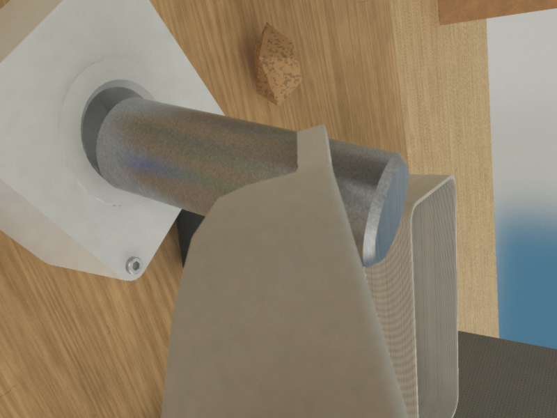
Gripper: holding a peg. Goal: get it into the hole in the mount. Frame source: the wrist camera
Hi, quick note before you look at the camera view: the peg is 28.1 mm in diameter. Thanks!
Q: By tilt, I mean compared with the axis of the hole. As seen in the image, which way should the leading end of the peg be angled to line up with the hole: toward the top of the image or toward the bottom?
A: bottom
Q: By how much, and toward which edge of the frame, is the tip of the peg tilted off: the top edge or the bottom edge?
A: 12.6° toward the top edge
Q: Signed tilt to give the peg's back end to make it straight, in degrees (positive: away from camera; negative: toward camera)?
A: -7.3°
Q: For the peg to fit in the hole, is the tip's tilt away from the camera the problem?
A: No
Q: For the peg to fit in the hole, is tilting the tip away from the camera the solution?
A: Yes
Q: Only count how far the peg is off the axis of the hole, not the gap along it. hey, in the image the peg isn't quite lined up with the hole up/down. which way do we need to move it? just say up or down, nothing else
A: up
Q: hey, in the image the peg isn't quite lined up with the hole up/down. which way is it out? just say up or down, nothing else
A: down
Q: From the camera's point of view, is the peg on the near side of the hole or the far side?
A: The near side.
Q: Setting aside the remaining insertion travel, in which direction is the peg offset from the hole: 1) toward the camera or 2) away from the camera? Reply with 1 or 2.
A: 1
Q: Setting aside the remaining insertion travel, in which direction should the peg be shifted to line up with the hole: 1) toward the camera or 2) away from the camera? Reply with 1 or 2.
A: 2
